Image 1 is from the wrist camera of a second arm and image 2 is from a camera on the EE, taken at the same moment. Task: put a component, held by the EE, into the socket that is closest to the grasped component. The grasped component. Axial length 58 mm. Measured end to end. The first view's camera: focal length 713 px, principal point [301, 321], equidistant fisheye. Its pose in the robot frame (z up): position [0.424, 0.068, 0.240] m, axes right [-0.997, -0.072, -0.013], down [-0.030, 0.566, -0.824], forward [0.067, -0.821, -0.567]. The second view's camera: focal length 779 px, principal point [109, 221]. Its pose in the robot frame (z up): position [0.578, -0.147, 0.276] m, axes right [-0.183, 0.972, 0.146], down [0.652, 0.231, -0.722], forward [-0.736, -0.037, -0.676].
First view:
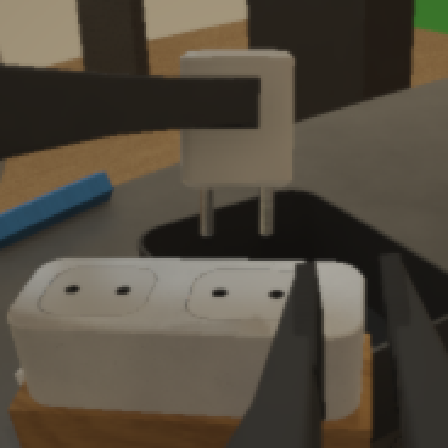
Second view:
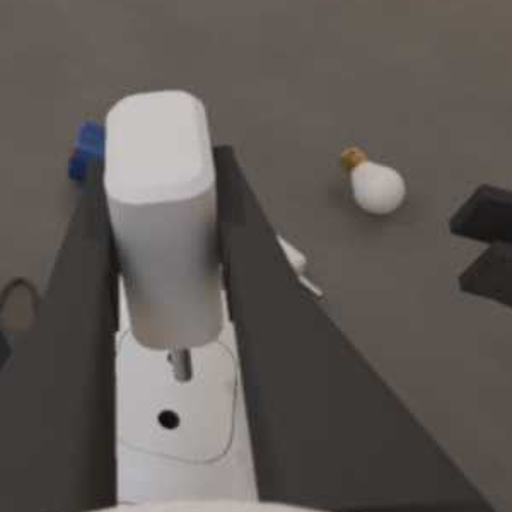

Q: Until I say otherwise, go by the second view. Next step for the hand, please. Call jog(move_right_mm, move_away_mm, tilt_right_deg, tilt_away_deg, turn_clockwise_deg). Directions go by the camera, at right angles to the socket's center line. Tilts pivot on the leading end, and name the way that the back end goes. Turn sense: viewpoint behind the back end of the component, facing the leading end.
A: jog(1.8, 3.1, 16, 2, 10)
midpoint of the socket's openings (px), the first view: [247, 293]
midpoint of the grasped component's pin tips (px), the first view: [236, 234]
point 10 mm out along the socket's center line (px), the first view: [246, 267]
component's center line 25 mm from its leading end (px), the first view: [236, 156]
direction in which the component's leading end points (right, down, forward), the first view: [-0.02, 0.95, 0.31]
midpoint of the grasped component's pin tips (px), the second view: [180, 344]
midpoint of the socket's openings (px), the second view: [173, 388]
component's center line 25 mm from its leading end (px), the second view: [171, 265]
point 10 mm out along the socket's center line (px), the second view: [181, 364]
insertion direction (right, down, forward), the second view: [-0.15, 0.72, 0.68]
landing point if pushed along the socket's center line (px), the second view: [163, 395]
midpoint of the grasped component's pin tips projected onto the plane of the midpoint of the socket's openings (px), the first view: [240, 289]
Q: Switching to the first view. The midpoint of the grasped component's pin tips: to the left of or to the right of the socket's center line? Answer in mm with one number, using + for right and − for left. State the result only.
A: -2.4
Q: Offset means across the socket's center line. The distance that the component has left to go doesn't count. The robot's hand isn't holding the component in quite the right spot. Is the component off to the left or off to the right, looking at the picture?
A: It's off to the left.
